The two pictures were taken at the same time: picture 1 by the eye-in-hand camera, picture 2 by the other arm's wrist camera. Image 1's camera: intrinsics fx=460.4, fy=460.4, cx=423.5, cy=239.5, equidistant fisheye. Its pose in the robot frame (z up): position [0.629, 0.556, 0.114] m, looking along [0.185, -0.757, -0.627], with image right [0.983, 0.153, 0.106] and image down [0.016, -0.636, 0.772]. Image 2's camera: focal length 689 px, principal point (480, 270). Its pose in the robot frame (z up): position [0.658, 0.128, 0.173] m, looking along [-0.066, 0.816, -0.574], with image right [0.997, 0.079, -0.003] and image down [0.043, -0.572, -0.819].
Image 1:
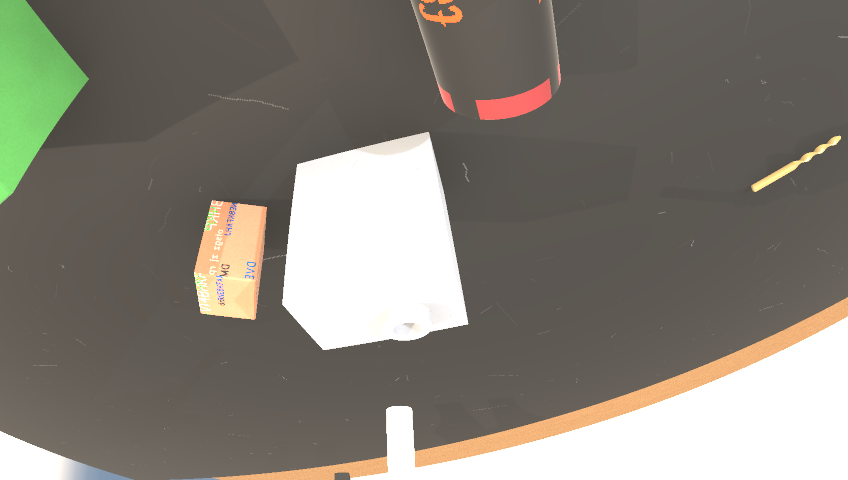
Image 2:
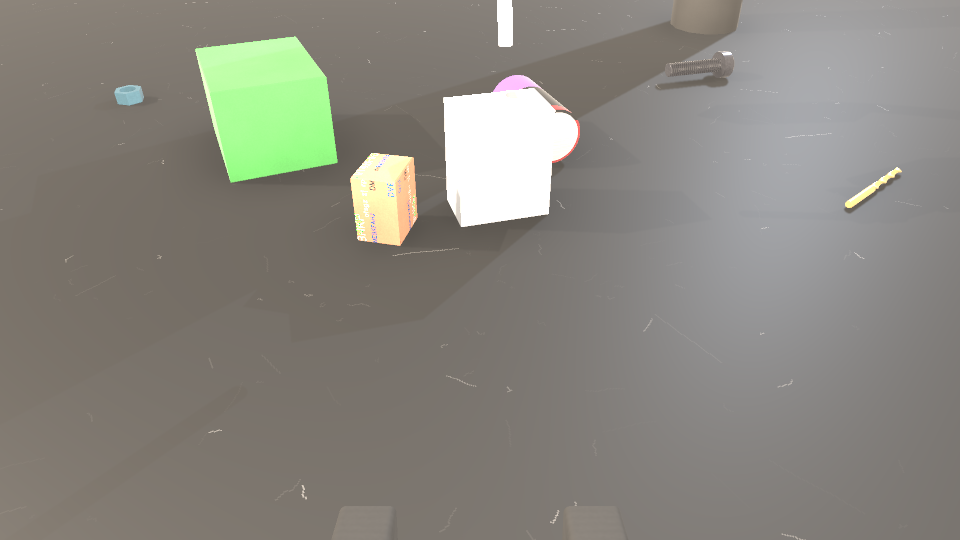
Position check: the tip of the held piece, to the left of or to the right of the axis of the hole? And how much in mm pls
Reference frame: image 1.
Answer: 4.2 mm left

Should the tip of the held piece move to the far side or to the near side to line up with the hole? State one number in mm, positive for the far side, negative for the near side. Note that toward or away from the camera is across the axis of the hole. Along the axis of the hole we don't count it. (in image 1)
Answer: +0.8
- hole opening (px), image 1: (407, 329)
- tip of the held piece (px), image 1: (399, 409)
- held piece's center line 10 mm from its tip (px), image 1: (400, 447)
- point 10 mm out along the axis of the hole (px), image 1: (410, 362)
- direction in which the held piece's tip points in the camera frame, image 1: [-0.06, -0.77, 0.63]
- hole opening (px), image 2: (513, 94)
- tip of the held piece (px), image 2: (505, 44)
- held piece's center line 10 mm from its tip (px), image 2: (505, 22)
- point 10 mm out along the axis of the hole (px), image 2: (514, 74)
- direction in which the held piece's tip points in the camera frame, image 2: [0.05, 0.82, 0.57]
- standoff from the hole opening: 23.5 mm
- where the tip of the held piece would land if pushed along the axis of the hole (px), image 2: (504, 94)
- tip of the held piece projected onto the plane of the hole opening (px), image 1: (392, 329)
